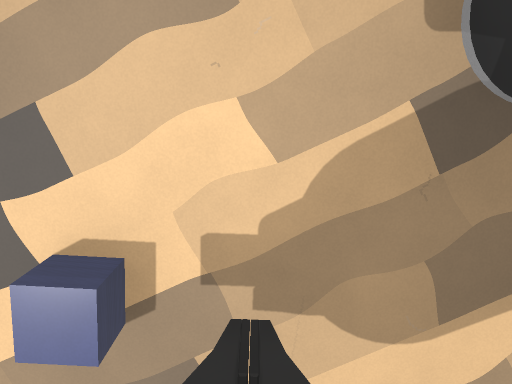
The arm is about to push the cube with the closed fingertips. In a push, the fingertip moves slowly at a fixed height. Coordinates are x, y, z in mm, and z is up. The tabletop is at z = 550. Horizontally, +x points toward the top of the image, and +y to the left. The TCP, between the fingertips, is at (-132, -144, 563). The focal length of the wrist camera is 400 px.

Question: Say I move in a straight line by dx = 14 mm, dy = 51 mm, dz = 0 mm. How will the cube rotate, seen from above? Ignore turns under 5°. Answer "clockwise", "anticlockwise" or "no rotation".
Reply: anticlockwise

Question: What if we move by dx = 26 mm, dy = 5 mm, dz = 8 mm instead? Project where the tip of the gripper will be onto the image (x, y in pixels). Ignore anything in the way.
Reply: (231, 259)
